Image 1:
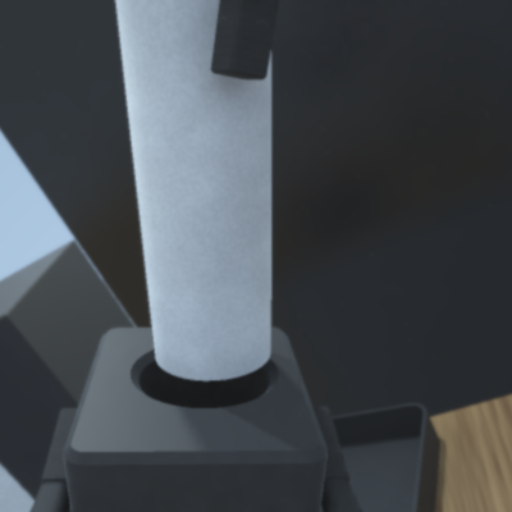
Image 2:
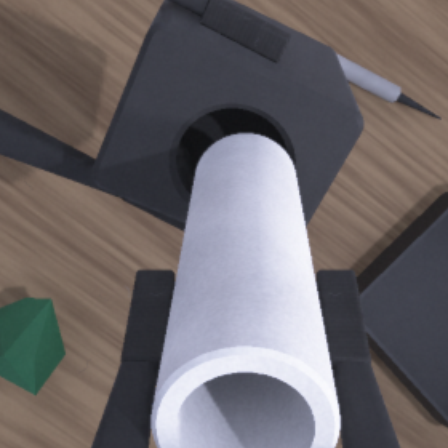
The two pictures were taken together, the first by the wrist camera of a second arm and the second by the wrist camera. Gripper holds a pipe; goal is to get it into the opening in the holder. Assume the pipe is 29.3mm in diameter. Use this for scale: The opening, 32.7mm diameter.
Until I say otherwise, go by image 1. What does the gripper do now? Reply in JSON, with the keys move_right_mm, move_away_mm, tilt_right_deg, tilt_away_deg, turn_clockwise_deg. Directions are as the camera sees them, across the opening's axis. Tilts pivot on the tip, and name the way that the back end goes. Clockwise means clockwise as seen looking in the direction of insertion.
{"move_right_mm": -2.2, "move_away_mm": -5.4, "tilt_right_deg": 3, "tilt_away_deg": 2, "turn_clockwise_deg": 0}
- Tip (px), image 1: (212, 351)
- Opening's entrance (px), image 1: (204, 370)
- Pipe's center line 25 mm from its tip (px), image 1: (207, 256)
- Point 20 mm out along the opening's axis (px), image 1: (204, 293)
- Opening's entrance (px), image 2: (232, 164)
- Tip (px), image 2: (245, 182)
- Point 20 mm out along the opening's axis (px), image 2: (230, 194)
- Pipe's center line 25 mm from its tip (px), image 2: (245, 217)
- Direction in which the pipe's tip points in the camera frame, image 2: [0.02, -0.43, 0.90]
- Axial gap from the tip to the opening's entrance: 3 mm
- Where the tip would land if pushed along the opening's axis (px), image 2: (245, 178)
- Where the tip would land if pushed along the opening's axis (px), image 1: (212, 360)
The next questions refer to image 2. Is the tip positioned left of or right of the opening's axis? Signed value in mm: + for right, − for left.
4
